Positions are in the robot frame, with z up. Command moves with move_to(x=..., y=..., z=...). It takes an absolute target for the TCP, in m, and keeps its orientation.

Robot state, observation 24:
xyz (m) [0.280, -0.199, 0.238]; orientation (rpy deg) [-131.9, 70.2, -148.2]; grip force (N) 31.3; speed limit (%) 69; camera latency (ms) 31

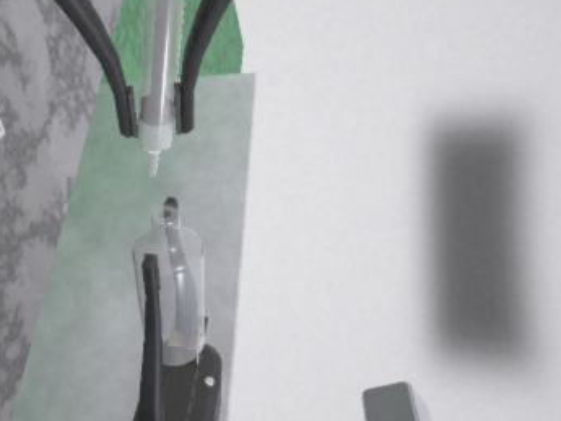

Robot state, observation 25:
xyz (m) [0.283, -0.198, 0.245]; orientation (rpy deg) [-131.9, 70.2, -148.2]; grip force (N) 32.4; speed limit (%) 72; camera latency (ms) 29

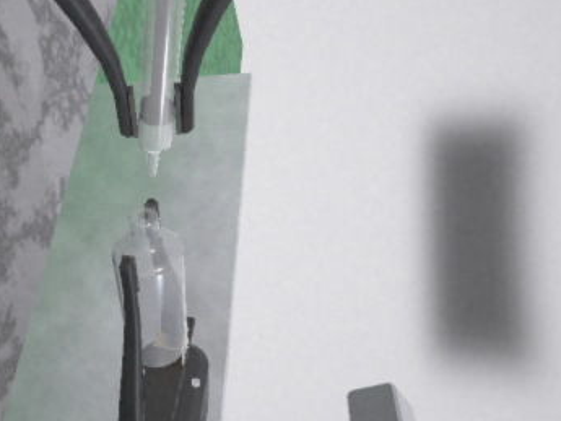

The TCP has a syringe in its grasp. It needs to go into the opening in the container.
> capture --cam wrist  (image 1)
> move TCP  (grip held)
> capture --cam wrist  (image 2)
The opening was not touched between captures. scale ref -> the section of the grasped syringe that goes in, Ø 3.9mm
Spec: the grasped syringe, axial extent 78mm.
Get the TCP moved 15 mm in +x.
move_to(x=0.298, y=-0.198, z=0.245)

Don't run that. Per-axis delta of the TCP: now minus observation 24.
[0.003, 0.001, 0.007]

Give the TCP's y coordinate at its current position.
-0.198 m
